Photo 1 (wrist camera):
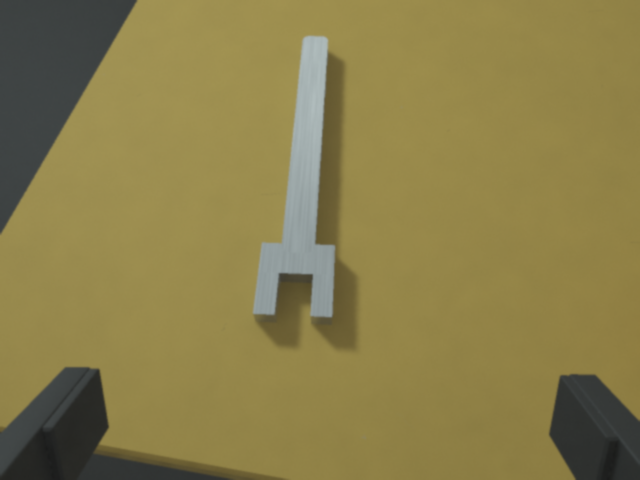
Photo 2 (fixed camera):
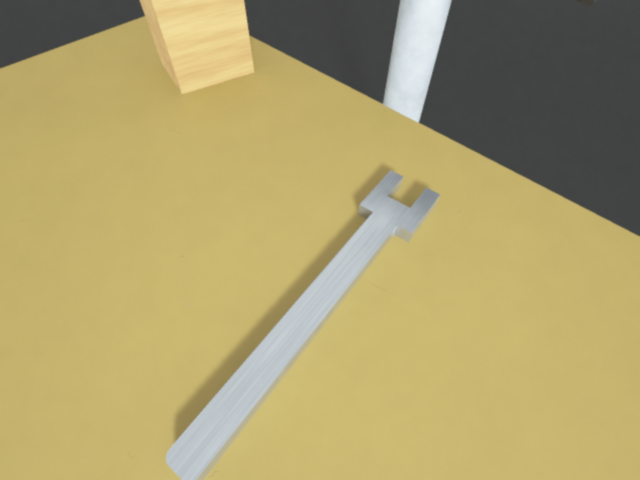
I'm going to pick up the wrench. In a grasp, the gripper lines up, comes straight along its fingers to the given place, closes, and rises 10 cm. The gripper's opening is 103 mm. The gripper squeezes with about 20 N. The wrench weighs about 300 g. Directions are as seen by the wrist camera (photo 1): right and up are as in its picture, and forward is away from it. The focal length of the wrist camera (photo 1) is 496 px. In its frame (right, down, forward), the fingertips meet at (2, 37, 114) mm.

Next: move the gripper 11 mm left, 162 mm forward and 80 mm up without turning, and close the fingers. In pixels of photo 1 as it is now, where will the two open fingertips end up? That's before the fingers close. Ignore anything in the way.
(211, 162) and (396, 163)

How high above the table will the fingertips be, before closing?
13 mm

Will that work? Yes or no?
Yes
